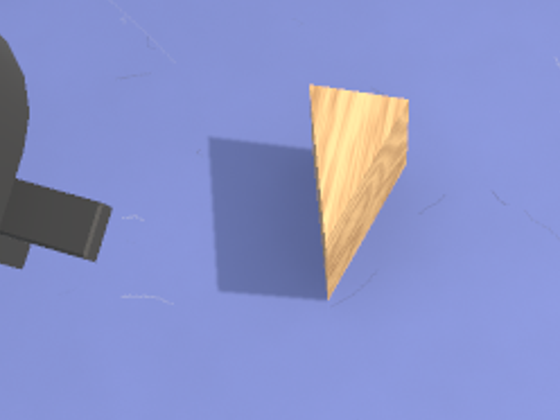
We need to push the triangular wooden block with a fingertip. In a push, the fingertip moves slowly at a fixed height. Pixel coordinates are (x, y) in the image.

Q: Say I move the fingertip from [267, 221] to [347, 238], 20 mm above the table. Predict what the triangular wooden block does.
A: It slides, and turns counterclockwise by about 30° (seen from above).
